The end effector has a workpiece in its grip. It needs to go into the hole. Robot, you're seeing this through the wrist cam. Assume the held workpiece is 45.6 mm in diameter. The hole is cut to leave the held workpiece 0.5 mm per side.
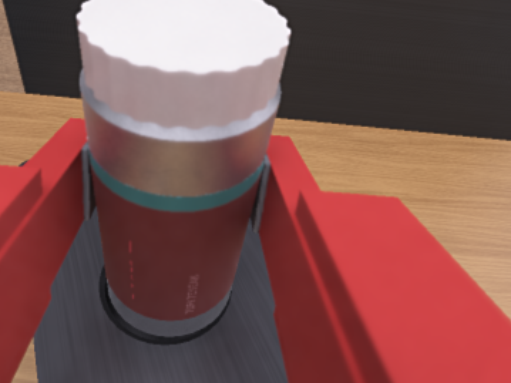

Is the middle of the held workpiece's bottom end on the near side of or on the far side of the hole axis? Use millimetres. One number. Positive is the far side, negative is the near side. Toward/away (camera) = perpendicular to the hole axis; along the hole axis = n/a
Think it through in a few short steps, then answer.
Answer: Lower end at (170, 279), hole at (166, 279)
Gap along the axis ≈ 3.6 mm
Pushed straight in, it lands at (169, 284)
Its miss has a component of 4.9 px to the near side
Scale that way ≈ 2.32 px/mm
Offset = 4.9 / 2.32 = 2.1 mm
So: -2.1

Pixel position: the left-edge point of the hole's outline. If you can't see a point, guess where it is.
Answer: (105, 277)

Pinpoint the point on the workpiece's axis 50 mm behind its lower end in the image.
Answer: (175, 186)

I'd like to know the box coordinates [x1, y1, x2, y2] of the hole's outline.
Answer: [104, 231, 227, 339]

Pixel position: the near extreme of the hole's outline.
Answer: (163, 339)

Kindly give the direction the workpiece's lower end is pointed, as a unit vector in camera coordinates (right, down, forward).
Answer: [-0.08, 0.72, 0.69]
